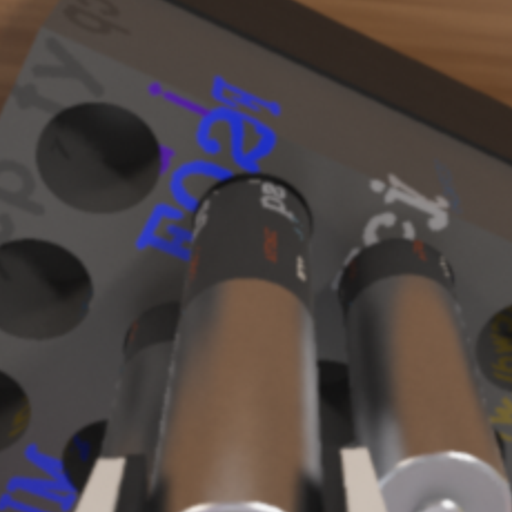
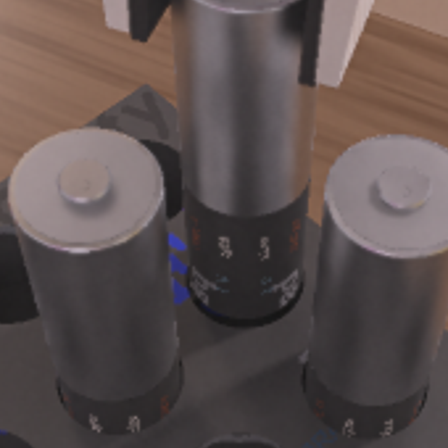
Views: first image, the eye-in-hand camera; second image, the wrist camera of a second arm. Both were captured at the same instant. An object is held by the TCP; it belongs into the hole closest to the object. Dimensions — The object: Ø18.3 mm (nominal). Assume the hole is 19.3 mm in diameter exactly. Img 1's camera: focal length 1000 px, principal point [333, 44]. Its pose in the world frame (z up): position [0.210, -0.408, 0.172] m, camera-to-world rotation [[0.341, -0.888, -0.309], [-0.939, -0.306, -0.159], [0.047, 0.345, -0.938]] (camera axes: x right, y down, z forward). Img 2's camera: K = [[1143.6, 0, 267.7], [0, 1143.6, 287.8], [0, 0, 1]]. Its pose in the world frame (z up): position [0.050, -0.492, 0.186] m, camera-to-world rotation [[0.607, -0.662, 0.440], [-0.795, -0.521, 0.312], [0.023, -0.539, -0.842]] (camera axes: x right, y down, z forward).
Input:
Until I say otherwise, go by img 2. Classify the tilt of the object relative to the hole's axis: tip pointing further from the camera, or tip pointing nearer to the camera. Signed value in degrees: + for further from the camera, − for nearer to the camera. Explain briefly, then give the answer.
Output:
If it were straight, the object would be seen about 33° from end-on
It's seen about 33° from end-on
Its back end leans 33 - 33 = 0°
Answer: 0
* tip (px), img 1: [252, 230]
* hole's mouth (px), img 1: [252, 226]
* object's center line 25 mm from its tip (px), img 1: [246, 327]
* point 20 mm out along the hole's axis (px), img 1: [248, 299]
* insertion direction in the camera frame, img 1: [-0.05, -0.34, 0.94]
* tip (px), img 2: [245, 271]
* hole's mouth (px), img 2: [245, 277]
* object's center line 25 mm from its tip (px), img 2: [246, 174]
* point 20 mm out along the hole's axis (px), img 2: [245, 202]
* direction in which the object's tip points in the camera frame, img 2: [-0.02, 0.54, 0.84]
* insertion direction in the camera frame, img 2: [-0.02, 0.54, 0.84]
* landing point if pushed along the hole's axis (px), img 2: [245, 276]
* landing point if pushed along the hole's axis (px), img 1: [252, 225]
